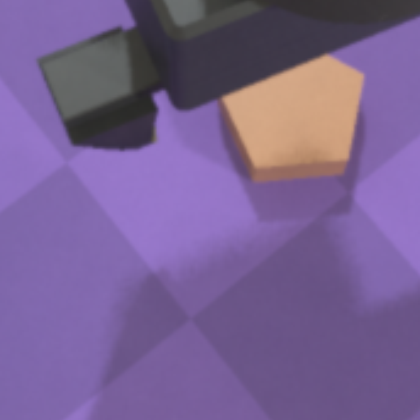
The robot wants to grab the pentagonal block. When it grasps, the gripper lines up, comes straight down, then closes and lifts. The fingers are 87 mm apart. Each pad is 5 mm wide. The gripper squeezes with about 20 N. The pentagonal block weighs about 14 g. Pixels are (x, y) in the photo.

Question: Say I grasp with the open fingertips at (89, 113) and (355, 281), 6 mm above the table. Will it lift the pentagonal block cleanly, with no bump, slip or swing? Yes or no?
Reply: No
